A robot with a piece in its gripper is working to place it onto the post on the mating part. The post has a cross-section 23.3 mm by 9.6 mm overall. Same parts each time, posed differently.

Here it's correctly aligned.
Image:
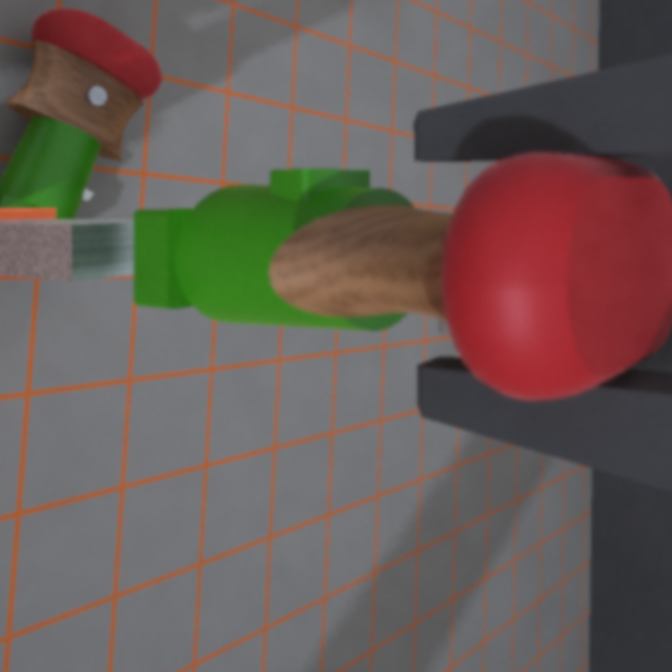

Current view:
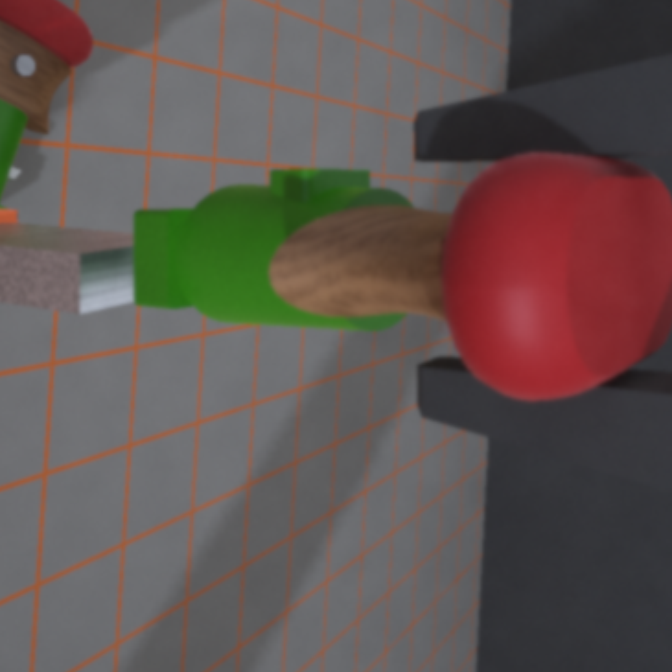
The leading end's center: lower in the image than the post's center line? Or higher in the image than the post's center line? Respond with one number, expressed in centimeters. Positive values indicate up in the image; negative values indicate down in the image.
0.48
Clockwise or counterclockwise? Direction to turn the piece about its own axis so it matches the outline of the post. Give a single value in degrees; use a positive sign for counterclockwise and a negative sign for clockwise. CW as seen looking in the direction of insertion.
3
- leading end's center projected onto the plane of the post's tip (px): [150, 246]
